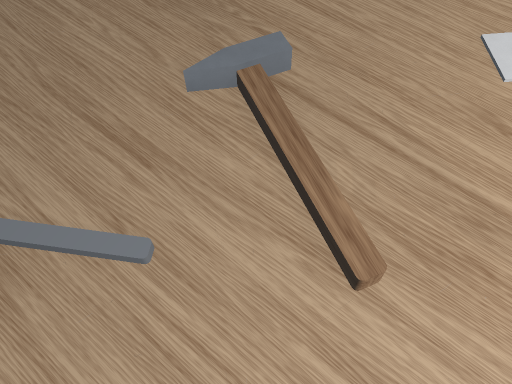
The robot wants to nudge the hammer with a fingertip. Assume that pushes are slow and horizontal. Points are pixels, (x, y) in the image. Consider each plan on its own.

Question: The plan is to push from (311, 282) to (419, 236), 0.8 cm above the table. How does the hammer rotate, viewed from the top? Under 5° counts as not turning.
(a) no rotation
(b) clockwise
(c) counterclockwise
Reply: c

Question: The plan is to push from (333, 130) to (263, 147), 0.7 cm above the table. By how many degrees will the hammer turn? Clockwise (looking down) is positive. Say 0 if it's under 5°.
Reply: 24

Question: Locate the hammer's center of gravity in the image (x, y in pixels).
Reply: (252, 73)

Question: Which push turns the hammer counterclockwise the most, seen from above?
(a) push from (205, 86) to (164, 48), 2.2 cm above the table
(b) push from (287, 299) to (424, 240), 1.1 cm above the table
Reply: (b)

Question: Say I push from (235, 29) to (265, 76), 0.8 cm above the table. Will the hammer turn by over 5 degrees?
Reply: Yes

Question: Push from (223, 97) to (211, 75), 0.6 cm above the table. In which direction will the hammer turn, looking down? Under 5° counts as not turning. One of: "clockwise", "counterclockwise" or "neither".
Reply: clockwise

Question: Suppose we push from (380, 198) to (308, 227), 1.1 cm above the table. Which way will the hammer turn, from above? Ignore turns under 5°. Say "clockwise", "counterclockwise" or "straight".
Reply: clockwise

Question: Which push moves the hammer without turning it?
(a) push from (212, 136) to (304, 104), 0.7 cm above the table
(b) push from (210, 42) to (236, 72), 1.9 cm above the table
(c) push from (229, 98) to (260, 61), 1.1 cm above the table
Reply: (c)
